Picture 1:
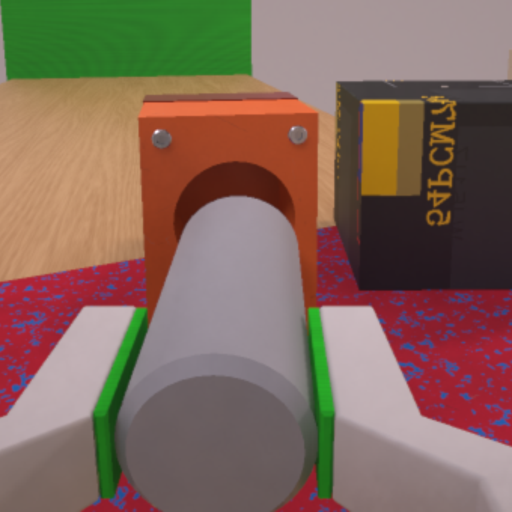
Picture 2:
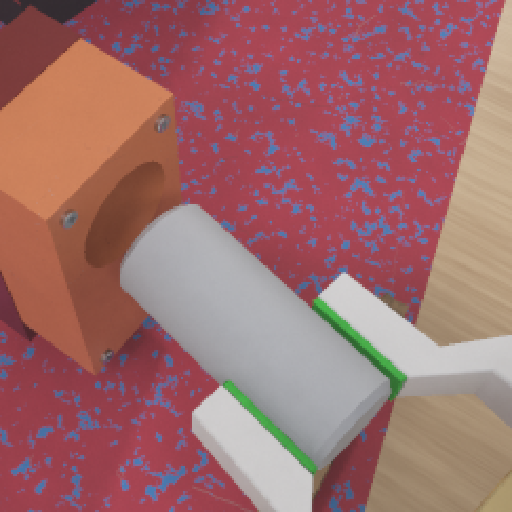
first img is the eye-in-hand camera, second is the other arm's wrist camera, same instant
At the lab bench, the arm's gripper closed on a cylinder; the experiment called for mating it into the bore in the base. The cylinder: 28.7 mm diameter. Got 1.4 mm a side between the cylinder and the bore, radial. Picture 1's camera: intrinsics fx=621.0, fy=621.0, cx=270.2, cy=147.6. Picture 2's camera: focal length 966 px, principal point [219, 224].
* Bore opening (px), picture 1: [235, 221]
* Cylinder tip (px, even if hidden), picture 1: [239, 249]
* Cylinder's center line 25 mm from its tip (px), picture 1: [233, 299]
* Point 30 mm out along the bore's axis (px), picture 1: [248, 264]
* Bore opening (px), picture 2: [126, 215]
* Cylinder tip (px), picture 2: [156, 242]
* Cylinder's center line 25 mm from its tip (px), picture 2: [224, 307]
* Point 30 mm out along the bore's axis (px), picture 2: [219, 277]
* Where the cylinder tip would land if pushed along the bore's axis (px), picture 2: [127, 223]
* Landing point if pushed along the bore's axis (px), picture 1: [235, 236]
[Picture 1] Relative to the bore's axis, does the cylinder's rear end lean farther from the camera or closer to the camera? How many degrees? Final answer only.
1 degree farther
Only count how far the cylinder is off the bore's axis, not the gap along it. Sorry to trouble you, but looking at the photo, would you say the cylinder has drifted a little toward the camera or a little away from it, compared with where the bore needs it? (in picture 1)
away
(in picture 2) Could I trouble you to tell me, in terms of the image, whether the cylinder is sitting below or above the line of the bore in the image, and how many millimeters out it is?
Below, 2 mm
